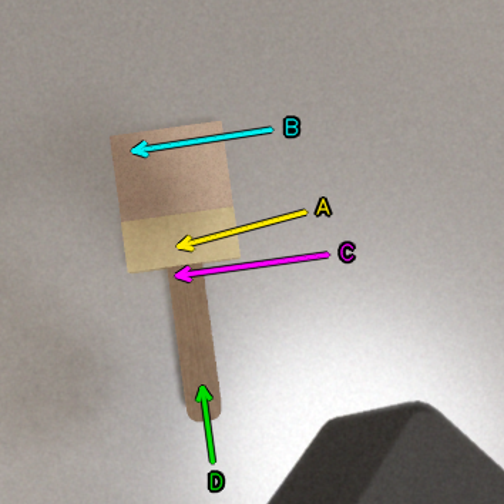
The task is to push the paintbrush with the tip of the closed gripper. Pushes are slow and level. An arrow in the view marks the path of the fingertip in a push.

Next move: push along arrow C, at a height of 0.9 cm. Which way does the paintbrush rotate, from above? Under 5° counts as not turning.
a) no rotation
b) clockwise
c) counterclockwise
b
